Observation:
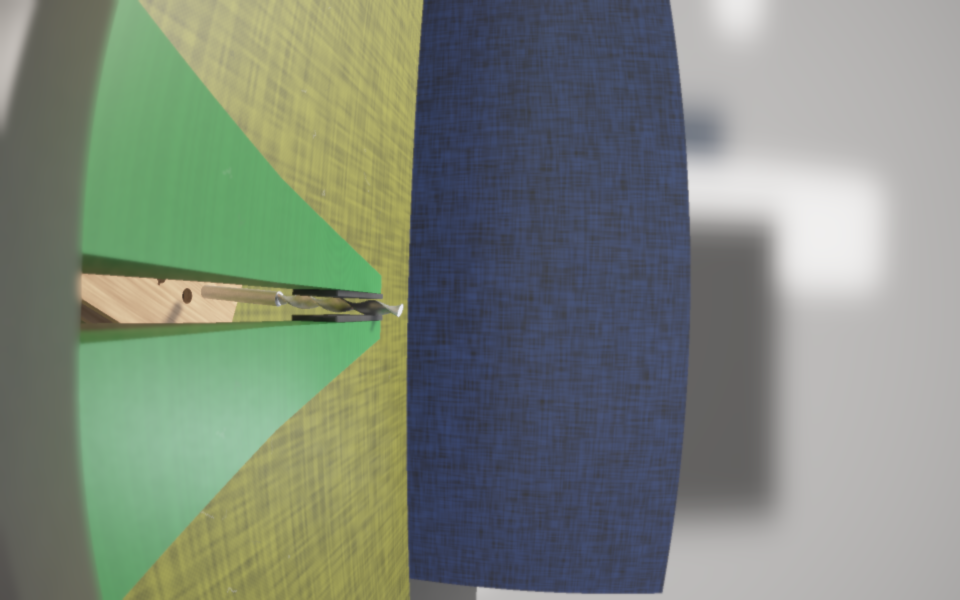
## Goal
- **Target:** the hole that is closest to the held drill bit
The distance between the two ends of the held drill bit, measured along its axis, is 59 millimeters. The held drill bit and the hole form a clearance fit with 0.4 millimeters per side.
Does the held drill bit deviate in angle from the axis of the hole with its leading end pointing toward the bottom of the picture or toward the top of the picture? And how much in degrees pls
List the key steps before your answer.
Leading end at (204, 291)
50 mm back along its center line: (364, 307)
If it were straight, that would be at (369, 294)
The difference has a component of 13.0 px toward the bottom of the picture
At about 4.35 px/mm, that's 13.0 / 4.35 = 3.0 mm
Its back end leans asin(3.0 / 50) = 3° that way, so its leading end points toward the top of the picture
=> 3° up
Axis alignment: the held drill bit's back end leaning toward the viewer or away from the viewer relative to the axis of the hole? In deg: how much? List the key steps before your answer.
If it were straight, the held drill bit would be seen about 49° from end-on
It's seen about 47° from end-on
Its back end leans 49 - 47 = 2° toward the viewer, so its leading end points away from the viewer
=> 2° toward
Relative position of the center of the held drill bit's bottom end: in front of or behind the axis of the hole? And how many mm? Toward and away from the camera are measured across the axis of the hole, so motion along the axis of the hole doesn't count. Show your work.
Leading end at (204, 291), hole at (187, 296)
Gap along the axis ≈ 6.5 mm
Pushed straight in, it lands at (187, 291)
Its miss has a component of 0.3 px away from the viewer
Scale that way ≈ 2.3 px/mm
Offset = 0.3 / 2.3 = 0.1 mm
=> 0.1 mm behind
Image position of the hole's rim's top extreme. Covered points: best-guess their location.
(187, 288)
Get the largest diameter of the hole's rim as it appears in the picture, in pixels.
16
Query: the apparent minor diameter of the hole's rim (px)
10
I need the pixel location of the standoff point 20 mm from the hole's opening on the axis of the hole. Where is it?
(241, 297)
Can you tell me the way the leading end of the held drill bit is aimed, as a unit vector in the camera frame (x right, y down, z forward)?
[-0.98, -0.08, 0.21]
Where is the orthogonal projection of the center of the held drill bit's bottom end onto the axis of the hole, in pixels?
(203, 296)
